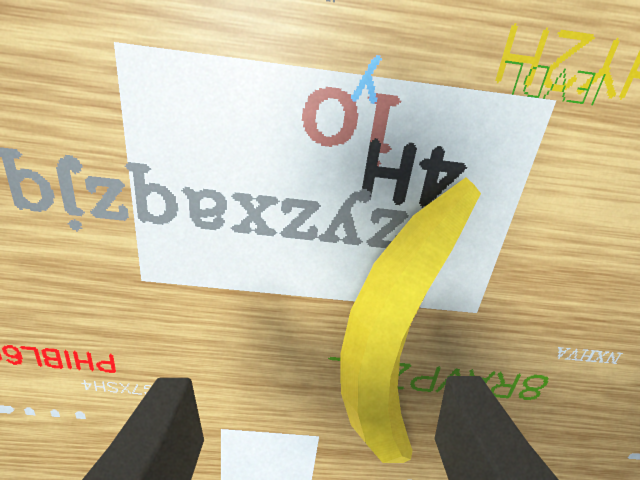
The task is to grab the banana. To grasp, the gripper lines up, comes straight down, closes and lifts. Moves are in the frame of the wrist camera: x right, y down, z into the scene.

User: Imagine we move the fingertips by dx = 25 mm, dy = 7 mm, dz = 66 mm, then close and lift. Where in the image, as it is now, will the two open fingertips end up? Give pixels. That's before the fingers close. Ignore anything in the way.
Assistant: [307, 352] and [443, 352]

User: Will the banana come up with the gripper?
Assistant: Yes

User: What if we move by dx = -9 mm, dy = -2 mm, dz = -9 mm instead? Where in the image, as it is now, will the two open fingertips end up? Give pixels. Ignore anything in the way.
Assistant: [142, 423] and [412, 422]
